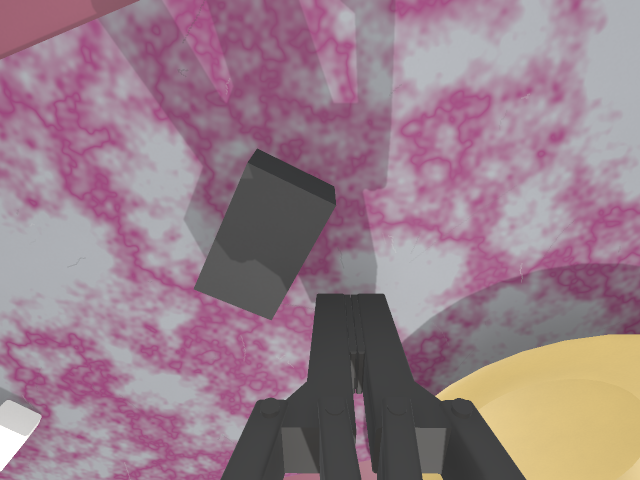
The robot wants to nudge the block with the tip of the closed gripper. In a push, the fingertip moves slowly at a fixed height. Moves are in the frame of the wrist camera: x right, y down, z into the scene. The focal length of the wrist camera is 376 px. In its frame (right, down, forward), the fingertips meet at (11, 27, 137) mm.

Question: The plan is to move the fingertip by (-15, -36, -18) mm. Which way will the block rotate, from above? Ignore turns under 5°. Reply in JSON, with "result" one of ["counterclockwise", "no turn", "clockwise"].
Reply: {"result": "counterclockwise"}
